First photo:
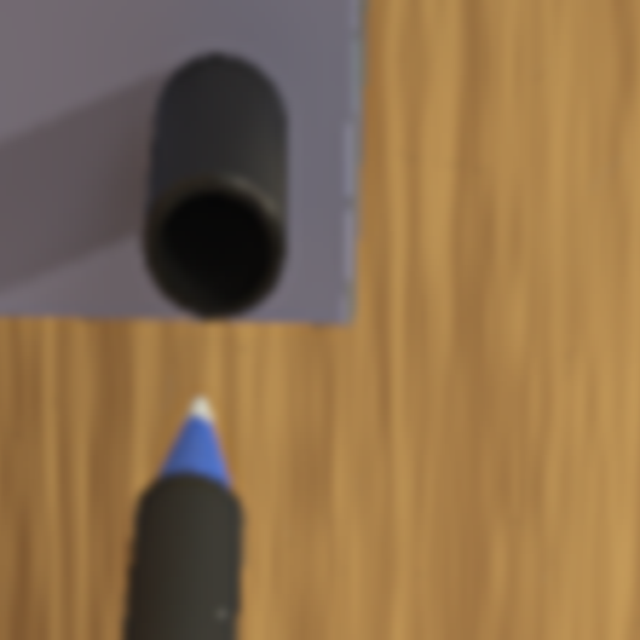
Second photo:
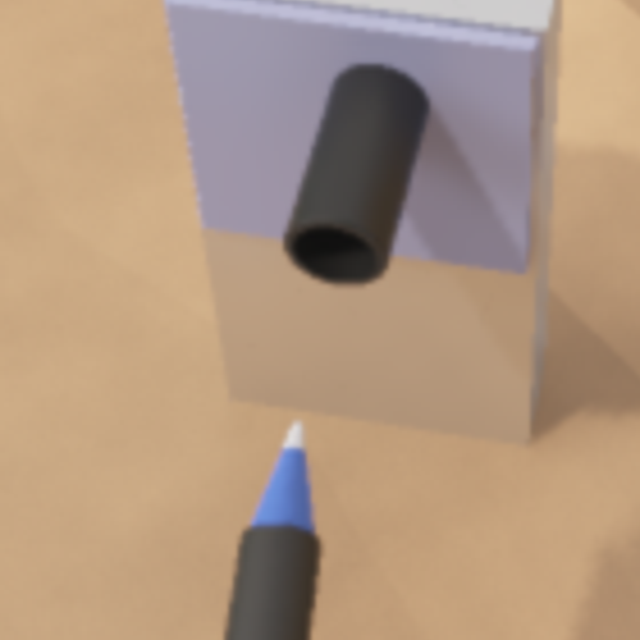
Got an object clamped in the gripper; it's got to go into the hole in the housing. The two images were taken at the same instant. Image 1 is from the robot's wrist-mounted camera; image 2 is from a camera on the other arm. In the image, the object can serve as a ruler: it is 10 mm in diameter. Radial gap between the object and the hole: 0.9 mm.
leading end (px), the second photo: (298, 424)
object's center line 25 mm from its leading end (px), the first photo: (184, 581)
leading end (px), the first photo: (200, 401)
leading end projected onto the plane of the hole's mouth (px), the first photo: (207, 264)
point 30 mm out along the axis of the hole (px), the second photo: (280, 441)
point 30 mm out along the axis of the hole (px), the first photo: (206, 406)
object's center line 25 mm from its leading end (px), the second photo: (271, 607)
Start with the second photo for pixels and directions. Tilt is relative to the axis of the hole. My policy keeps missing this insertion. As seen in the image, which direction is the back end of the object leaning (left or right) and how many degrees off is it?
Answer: Right, 7 degrees
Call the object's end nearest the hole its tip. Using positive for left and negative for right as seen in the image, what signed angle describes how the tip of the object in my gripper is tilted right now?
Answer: 7°
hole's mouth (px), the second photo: (335, 254)
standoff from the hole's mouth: 26.7 mm
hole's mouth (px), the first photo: (214, 250)
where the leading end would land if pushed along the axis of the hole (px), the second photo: (345, 259)
